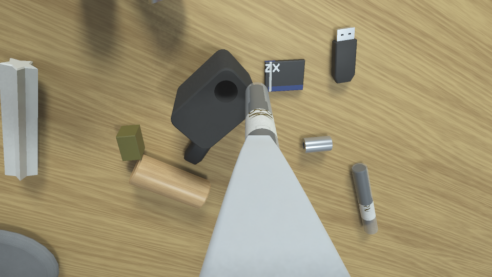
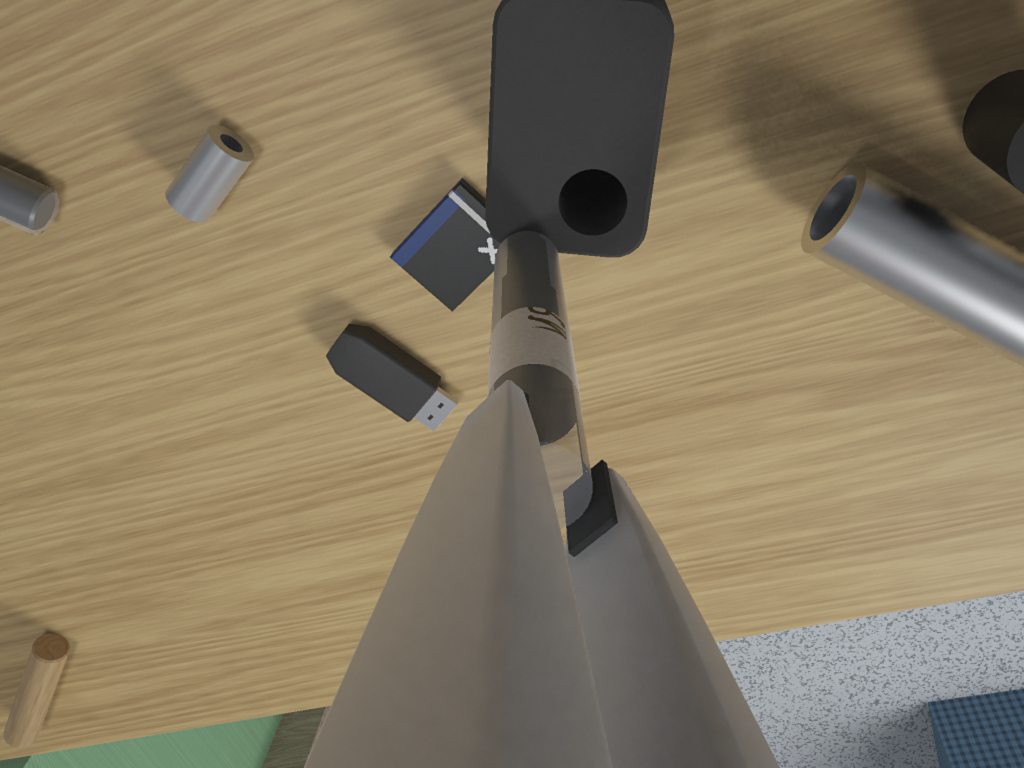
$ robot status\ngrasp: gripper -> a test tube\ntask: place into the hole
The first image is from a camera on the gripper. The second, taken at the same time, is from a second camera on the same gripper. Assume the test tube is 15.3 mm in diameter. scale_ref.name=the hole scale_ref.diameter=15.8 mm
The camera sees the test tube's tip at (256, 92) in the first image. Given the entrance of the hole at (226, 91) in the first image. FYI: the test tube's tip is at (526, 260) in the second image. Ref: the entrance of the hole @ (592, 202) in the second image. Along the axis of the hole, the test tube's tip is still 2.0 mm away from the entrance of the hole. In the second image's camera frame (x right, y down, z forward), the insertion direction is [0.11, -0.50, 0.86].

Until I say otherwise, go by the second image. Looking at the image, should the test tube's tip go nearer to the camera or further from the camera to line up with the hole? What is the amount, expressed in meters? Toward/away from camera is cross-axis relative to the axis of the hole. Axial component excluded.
nearer, 0.016 m
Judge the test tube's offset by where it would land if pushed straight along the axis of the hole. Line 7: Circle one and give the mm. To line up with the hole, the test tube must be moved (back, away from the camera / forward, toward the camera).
Forward, toward the camera, 16 mm
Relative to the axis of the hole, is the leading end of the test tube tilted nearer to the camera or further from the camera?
further
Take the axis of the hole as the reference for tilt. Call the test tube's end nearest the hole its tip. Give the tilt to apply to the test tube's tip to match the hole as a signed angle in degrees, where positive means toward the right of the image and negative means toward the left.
+6°
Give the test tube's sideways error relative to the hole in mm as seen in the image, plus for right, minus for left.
-13 mm
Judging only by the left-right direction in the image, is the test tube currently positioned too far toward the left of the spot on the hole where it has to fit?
Yes
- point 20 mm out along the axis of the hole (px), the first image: (227, 103)
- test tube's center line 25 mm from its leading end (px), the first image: (258, 106)
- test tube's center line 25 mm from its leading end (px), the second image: (528, 299)
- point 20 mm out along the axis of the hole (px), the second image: (590, 233)
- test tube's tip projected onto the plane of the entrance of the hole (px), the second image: (527, 257)
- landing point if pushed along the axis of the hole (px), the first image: (256, 91)
